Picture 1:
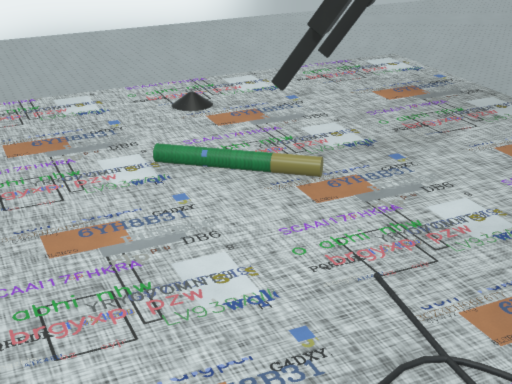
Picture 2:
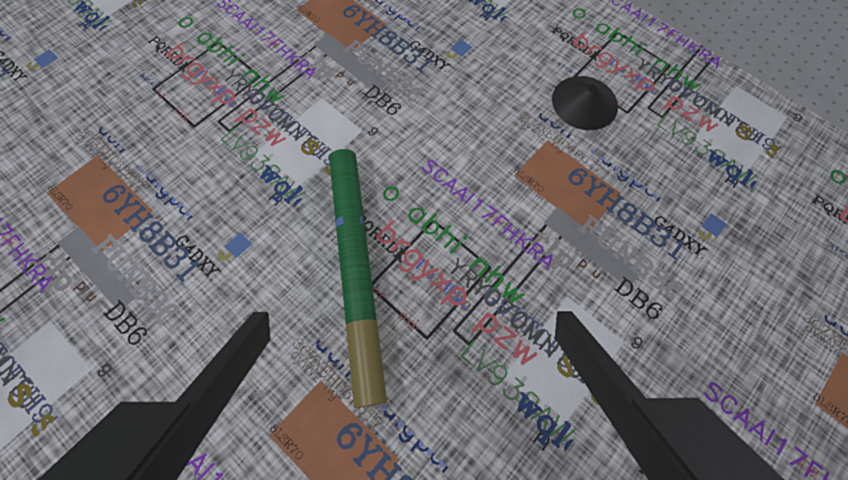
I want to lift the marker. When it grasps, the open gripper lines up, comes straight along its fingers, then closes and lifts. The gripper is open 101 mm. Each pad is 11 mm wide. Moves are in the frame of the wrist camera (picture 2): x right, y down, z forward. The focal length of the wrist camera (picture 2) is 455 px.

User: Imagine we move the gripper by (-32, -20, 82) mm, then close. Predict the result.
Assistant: It's held firmly, and lifts cleanly.

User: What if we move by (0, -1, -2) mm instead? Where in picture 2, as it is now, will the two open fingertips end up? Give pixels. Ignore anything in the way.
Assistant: (268, 322) and (556, 321)

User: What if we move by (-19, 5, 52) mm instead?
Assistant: (267, 315) and (482, 314)
